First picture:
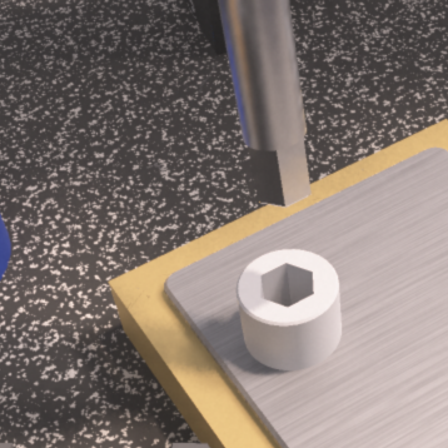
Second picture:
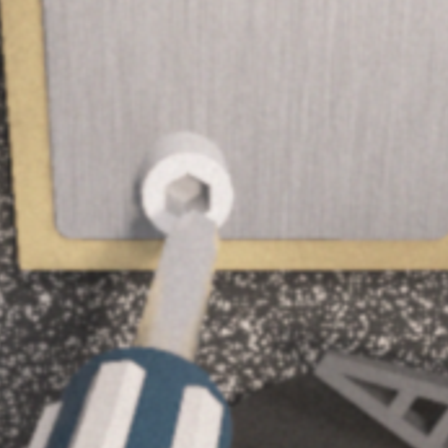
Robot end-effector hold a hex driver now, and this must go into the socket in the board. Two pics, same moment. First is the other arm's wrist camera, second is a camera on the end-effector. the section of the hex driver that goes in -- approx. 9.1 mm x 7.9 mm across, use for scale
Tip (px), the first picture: x=283, y=192
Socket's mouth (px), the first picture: x=287, y=284
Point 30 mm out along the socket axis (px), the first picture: x=269, y=140
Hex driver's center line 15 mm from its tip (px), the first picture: x=269, y=101
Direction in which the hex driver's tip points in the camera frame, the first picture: [0.13, 0.72, 0.68]
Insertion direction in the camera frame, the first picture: [0.08, 0.61, 0.79]
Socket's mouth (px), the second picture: x=187, y=198
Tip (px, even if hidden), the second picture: x=195, y=233
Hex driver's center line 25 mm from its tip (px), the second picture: x=180, y=289
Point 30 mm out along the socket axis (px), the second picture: x=197, y=264
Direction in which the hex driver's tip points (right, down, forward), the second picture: [0.00, -0.54, 0.84]
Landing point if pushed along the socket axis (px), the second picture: x=189, y=192
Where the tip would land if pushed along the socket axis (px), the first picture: x=294, y=282
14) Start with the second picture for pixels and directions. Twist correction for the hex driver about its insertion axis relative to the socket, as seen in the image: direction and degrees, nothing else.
clockwise 4°
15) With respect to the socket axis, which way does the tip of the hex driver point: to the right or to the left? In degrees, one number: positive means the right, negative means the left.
+8
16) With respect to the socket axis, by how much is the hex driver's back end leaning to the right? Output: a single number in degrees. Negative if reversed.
-8
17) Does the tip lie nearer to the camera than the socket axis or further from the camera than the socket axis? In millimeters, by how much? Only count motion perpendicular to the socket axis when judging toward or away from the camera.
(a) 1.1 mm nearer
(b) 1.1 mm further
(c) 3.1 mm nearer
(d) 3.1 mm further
a
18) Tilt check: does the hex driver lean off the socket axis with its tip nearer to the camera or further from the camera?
Further
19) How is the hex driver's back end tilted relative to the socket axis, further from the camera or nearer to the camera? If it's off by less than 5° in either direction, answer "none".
none
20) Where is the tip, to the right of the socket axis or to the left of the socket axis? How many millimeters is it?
0.4 mm right
